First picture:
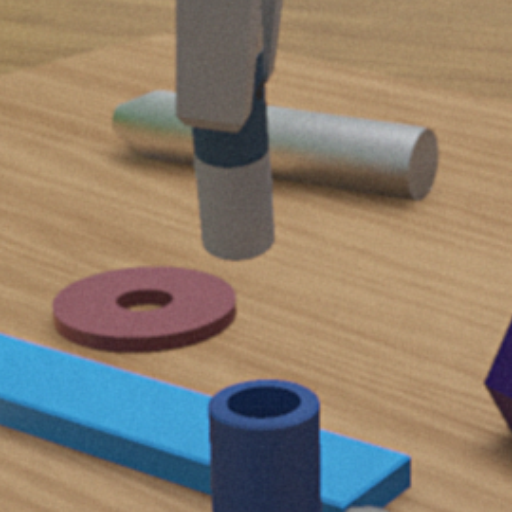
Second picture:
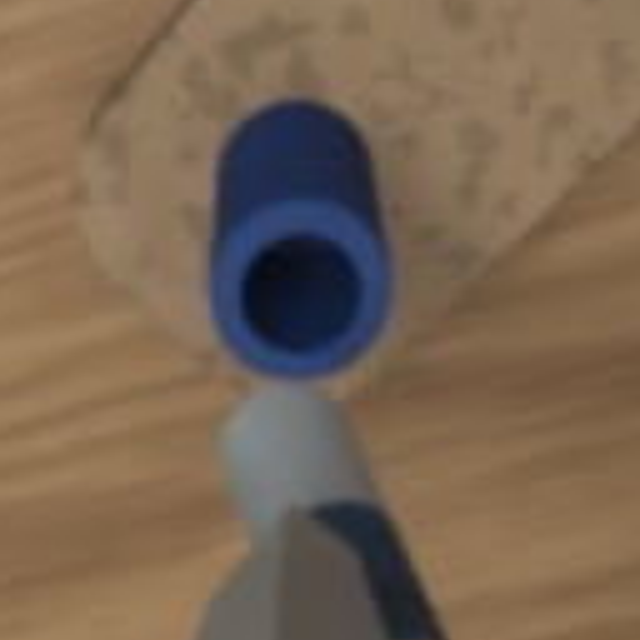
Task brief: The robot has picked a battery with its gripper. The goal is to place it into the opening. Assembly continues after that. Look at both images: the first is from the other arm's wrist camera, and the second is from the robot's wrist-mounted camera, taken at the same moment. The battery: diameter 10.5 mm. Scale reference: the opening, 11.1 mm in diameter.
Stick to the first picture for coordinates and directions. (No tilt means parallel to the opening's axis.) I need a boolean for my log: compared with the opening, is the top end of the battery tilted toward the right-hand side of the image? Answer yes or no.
no
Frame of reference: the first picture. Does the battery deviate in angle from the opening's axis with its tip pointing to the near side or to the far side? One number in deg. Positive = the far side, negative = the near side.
+15
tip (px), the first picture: (238, 241)
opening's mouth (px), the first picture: (263, 401)
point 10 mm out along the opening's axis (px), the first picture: (262, 339)
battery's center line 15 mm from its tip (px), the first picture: (231, 153)
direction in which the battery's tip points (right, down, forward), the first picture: [0.02, 0.81, 0.59]
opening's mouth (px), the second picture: (300, 294)
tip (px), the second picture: (283, 438)
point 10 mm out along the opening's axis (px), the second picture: (302, 337)
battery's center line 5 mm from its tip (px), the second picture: (297, 474)
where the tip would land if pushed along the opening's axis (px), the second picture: (279, 320)
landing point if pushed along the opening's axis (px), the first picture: (244, 401)
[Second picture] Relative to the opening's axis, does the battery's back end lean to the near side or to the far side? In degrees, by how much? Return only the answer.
far side, 10 degrees
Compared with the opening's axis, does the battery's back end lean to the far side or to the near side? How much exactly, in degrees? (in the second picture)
far side, 10 degrees
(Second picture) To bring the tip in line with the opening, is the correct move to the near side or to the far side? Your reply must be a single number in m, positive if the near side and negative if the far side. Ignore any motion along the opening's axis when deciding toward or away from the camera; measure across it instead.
+0.0022
